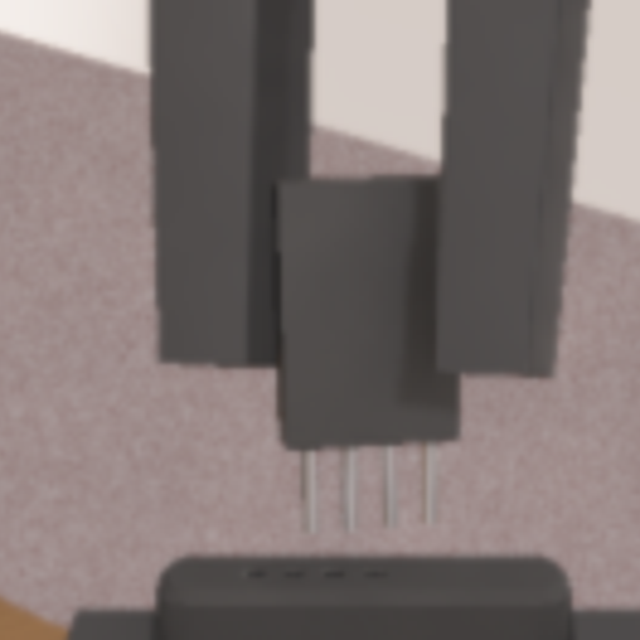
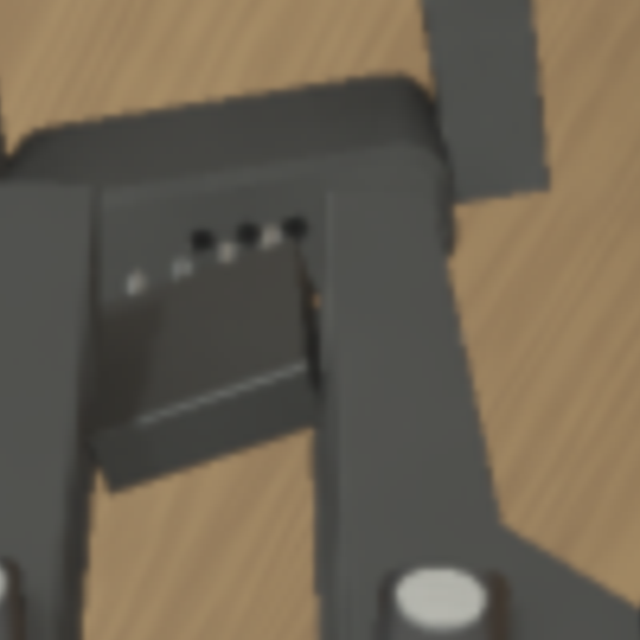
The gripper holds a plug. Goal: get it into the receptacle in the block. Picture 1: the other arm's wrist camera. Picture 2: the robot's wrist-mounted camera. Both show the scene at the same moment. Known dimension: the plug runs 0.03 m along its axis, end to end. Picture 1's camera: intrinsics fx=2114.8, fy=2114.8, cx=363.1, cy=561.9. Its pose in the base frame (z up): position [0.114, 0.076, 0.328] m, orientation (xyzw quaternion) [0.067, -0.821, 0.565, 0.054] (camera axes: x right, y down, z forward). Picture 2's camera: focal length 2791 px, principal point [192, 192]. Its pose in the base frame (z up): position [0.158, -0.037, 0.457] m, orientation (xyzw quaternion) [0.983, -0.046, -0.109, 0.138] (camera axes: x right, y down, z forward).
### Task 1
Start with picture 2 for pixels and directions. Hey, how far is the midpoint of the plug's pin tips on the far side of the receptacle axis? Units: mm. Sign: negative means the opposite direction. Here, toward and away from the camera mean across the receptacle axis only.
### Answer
1
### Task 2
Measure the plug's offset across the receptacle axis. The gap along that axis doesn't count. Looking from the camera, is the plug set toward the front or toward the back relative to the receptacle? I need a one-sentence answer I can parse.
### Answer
It is set toward the back.
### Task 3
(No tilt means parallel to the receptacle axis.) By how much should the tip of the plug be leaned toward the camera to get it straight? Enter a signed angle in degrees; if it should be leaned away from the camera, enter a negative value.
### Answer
-5°
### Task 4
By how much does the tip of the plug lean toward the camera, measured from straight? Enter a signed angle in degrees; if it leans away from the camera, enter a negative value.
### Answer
5°
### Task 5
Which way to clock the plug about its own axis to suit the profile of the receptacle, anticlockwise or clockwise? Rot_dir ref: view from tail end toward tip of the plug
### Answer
clockwise
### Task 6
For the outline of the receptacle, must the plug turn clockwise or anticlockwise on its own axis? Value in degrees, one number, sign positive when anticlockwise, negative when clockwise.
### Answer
-11
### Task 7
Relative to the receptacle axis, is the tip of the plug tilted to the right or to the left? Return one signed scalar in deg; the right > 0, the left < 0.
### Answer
-2
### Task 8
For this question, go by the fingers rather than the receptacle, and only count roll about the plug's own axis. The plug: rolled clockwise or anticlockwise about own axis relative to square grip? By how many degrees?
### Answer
anticlockwise, 22 degrees
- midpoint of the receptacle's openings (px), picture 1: [314, 572]
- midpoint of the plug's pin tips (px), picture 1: [370, 527]
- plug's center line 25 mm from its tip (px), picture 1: [365, 235]
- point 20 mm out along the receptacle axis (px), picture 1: [312, 349]
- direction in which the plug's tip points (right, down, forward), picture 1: [0.02, 0.96, 0.27]
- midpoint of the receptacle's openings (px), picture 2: [271, 232]
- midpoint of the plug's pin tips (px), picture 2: [205, 258]
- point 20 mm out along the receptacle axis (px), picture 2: [269, 315]
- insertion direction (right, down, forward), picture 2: [0.04, -0.27, 0.96]
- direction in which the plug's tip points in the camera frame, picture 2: [0.00, -0.35, 0.94]
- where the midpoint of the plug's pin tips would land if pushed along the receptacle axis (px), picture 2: [207, 241]
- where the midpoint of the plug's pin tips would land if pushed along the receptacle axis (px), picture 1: [370, 572]
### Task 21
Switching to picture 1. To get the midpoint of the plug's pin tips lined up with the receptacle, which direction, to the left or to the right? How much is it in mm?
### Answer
left, 5 mm
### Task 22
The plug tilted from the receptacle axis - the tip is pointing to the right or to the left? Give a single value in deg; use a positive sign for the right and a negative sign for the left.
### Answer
1
